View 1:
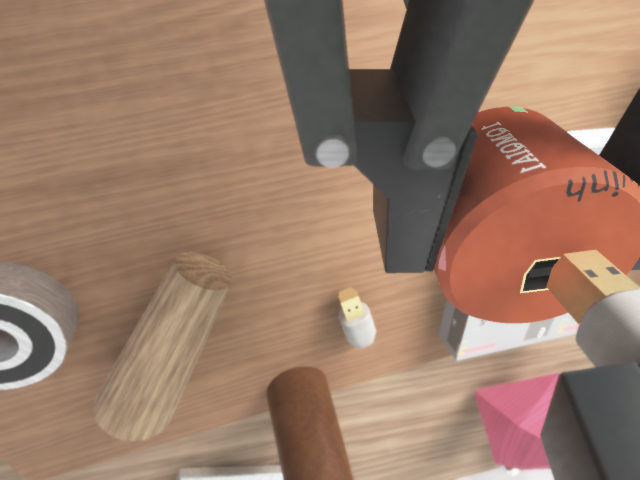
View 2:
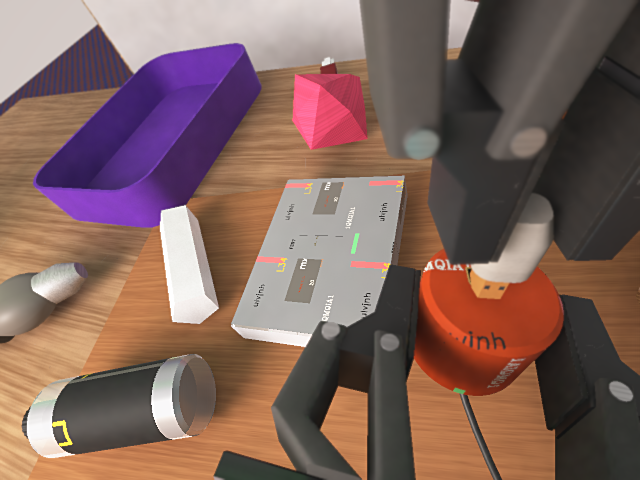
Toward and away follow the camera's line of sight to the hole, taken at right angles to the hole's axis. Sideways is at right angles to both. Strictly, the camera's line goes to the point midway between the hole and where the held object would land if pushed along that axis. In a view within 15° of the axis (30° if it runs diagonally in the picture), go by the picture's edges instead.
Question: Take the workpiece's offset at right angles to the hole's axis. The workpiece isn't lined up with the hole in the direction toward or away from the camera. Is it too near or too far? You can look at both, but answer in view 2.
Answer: Too near

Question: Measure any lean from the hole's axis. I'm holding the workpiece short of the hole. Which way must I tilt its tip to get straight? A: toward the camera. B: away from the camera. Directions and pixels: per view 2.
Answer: A

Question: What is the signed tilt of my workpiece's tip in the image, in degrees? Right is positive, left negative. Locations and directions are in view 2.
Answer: 1.9°

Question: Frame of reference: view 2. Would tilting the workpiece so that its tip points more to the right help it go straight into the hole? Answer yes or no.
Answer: no

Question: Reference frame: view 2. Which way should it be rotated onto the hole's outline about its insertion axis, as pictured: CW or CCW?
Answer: CCW

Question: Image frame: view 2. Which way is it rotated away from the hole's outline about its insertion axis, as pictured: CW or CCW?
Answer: CW

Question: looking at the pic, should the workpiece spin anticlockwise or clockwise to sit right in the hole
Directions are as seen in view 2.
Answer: anticlockwise
